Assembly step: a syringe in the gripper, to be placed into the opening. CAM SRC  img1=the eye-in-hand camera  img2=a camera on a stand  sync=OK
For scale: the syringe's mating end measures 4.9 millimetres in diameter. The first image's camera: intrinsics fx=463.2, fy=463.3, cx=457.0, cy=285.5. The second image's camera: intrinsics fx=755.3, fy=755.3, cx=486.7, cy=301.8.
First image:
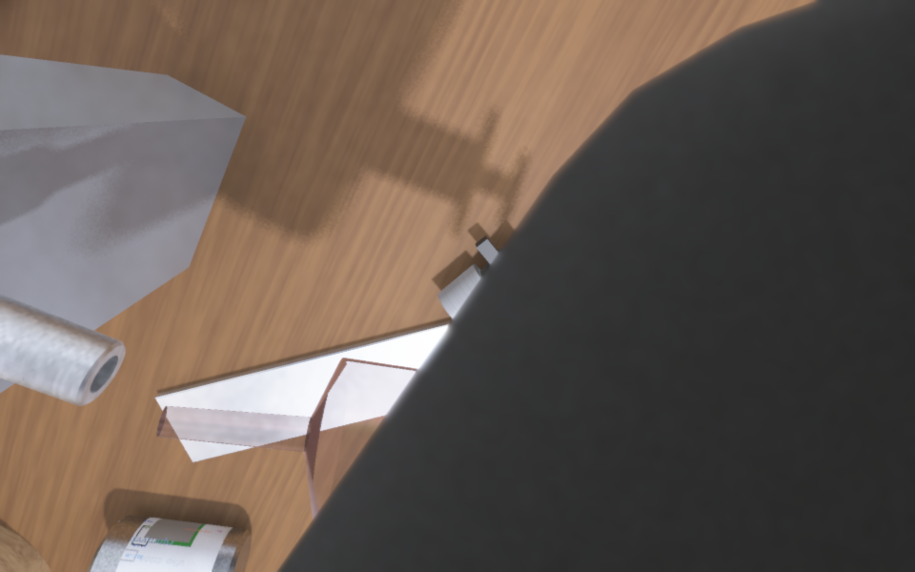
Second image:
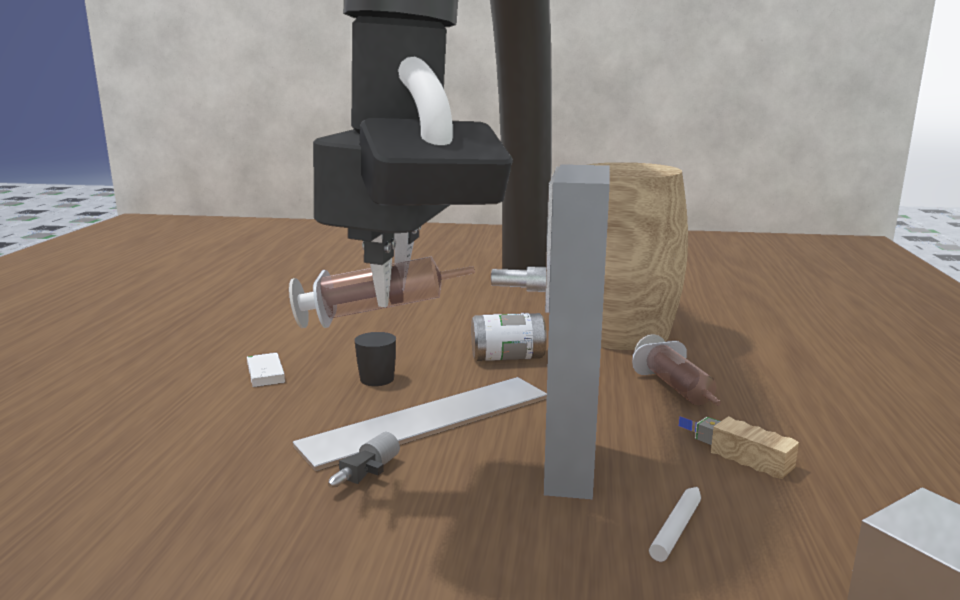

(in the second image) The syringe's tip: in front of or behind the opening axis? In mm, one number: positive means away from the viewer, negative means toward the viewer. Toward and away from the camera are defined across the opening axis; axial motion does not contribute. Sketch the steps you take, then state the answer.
The second image: tip at [474, 269], opening at [491, 277]
The first image: tip at [162, 421], opening at [104, 374]
Let g be the gap along the axis, d the offset away from the second image's camera, and s the offset downward in the second image
s ≈ -3.9 mm
In the second image it looks 9.9 mm out along the axis: 0.99 g - 0.14 d = 9.9
In the first image it looks 2.8 mm across the axis (down is positive): 0.53 d - 0.85 s = 2.8
Solving: g = 9.9 mm, d = -1.0 mm
Answer: -1.0
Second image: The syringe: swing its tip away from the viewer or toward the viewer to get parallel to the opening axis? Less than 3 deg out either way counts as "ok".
Toward
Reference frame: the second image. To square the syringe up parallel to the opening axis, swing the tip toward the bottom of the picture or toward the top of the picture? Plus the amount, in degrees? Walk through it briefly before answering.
Tip at [474, 269]
50 mm back along its center line: [385, 286]
If it were straight, that would be at [385, 265]
The difference has a component of 21.0 px toward the bottom of the picture
At about 1.81 px/mm, that's 21.0 / 1.81 = 11.6 mm
Its tail end leans asin(11.6 / 50) = 13° that way, so its tip points toward the top of the picture
Answer: 13 deg down
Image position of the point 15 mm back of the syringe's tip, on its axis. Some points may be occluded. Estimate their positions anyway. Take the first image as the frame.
[281, 431]
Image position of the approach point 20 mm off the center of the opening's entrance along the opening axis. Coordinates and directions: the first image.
[248, 428]
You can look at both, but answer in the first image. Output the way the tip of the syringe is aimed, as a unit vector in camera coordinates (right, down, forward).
[-0.92, -0.20, -0.34]
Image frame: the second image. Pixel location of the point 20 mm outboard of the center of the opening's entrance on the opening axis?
[456, 275]
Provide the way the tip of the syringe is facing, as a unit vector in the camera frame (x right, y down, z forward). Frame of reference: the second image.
[0.98, -0.19, -0.02]
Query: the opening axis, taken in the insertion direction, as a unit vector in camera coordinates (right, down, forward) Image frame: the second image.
[0.99, 0.05, -0.14]
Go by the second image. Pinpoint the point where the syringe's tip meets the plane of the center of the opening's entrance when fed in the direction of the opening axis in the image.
[491, 270]
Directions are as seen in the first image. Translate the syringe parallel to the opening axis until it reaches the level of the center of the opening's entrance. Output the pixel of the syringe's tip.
[83, 392]
